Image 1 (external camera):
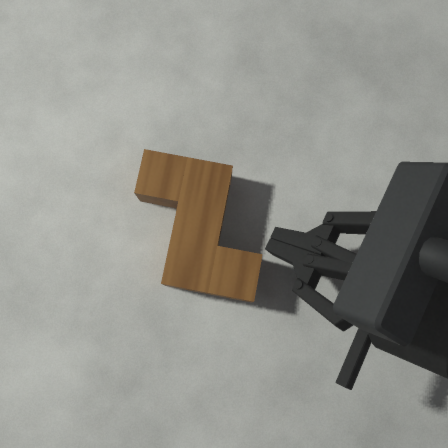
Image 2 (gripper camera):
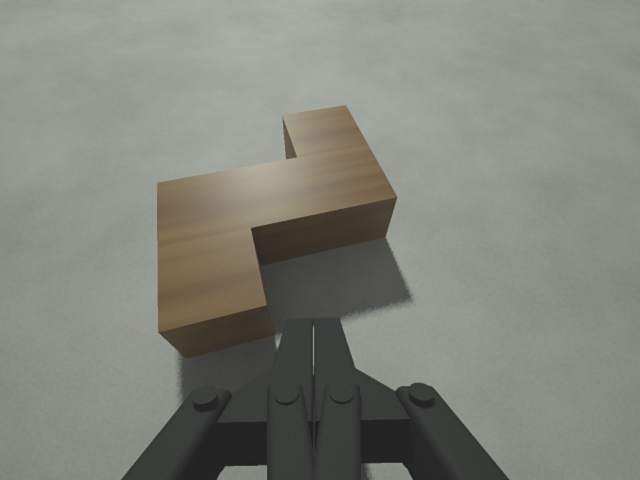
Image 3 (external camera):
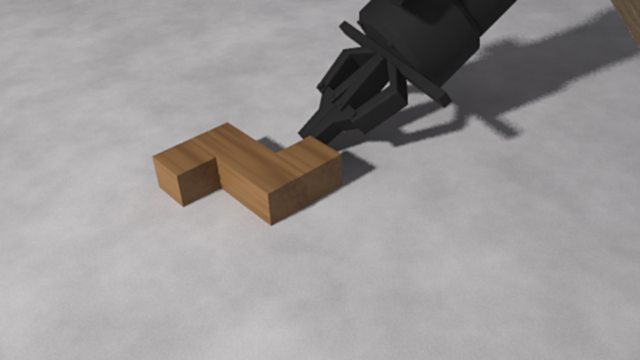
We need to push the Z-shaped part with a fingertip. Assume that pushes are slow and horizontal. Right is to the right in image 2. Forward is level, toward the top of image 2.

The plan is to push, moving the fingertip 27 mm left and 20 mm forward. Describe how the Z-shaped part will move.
It slides, and turns clockwise by about 25° (seen from above).

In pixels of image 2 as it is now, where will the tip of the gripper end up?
(228, 272)

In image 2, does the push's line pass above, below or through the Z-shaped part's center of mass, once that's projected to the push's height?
Below it

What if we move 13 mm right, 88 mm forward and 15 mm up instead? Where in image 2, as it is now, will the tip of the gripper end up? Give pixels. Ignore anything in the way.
(349, 104)
